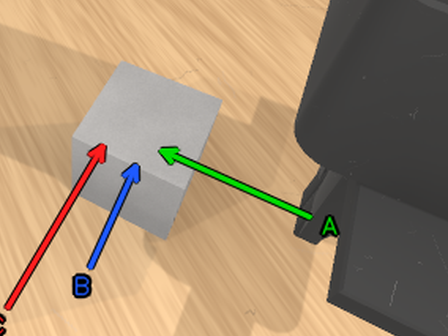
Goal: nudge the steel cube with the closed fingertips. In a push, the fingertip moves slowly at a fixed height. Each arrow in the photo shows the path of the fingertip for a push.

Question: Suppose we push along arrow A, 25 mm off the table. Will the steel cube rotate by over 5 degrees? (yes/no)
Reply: no
